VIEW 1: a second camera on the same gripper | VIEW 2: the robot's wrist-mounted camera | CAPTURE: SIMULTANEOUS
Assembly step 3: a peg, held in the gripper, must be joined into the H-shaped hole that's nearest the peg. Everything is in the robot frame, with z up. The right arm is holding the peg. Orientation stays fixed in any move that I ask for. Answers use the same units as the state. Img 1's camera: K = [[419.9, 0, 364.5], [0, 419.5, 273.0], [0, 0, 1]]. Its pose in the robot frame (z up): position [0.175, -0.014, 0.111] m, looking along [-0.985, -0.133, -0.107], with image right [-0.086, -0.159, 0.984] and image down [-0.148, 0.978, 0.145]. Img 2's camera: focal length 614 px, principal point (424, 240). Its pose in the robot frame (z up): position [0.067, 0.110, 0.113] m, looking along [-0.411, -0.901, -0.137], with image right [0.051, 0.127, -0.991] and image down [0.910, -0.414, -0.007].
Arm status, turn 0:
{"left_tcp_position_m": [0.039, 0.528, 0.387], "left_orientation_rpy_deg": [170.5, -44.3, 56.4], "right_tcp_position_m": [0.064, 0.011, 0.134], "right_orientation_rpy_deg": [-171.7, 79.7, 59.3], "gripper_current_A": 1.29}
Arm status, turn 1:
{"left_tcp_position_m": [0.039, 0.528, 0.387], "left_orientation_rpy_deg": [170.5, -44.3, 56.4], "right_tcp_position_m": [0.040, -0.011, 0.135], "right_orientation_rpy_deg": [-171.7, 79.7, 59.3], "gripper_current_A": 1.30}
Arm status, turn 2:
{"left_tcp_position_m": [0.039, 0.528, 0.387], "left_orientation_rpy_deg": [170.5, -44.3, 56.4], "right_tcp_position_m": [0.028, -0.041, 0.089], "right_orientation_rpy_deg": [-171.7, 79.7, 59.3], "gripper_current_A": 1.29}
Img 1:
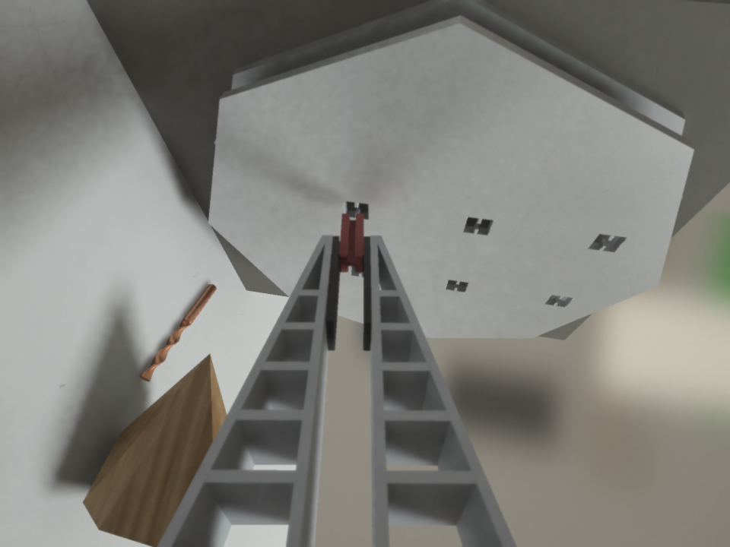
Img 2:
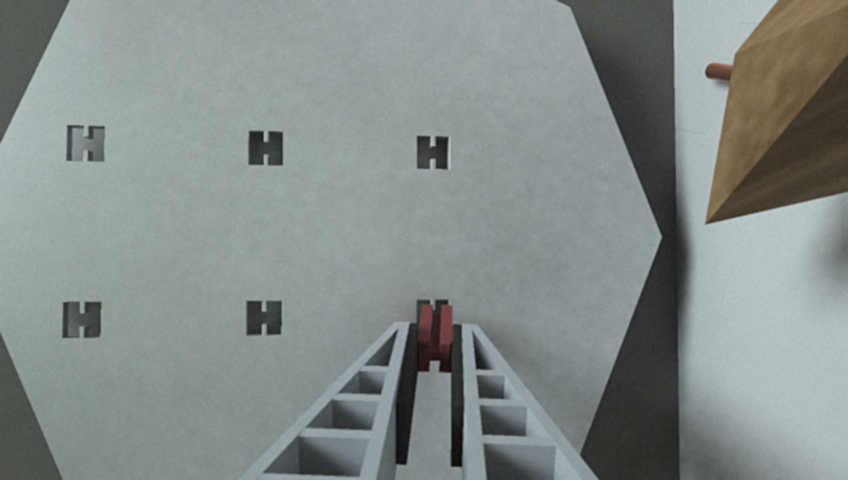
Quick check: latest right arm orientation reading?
[-171.7, 79.7, 59.3]
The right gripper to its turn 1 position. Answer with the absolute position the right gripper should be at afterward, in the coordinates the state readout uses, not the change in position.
[0.040, -0.011, 0.135]
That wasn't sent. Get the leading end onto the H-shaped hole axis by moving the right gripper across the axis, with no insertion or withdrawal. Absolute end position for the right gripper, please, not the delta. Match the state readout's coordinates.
[0.028, -0.041, 0.089]
